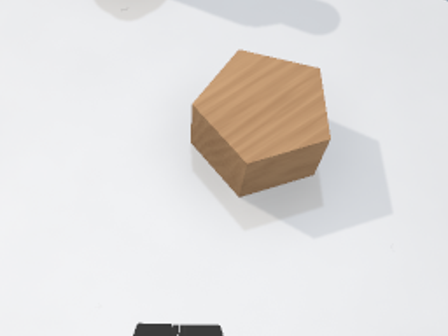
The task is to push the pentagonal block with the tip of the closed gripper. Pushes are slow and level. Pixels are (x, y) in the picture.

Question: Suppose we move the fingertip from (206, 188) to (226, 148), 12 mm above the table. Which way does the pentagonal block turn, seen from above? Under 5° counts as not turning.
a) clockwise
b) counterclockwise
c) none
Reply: a
